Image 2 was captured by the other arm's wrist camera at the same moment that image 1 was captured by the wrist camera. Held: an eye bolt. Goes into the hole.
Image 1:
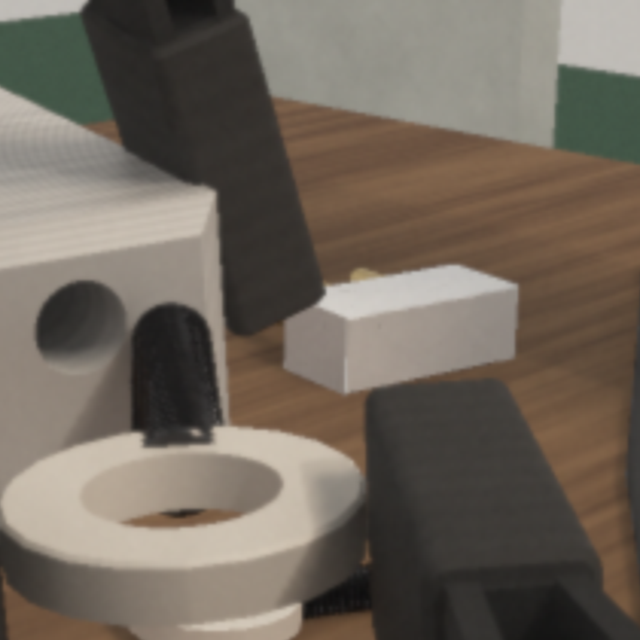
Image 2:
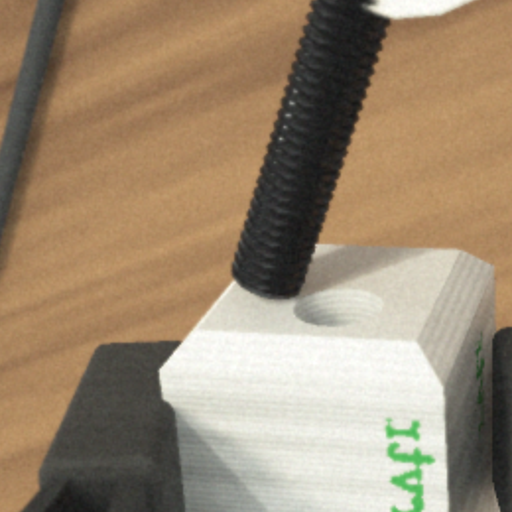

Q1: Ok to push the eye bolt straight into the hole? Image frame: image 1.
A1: Not yet. Tilt the eye bolt's back end 22° right, pivoting on its leading end. Move the eye bolt 6.4 mm left and 1.4 mm toward the top of the picture. Then slide it straight in.
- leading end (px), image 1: (171, 339)
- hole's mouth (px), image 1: (81, 327)
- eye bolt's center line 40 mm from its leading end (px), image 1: (186, 558)
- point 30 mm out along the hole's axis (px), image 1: (260, 455)
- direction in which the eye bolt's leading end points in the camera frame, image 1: [-0.07, -0.30, 0.95]
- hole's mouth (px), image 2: (338, 307)
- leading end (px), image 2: (265, 280)
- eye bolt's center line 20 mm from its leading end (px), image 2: (339, 49)
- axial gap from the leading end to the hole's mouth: 1.2 mm
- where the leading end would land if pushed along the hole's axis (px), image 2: (267, 294)
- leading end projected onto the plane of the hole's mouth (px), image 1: (165, 335)

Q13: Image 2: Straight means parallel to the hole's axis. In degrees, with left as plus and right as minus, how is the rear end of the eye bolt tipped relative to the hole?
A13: -20°
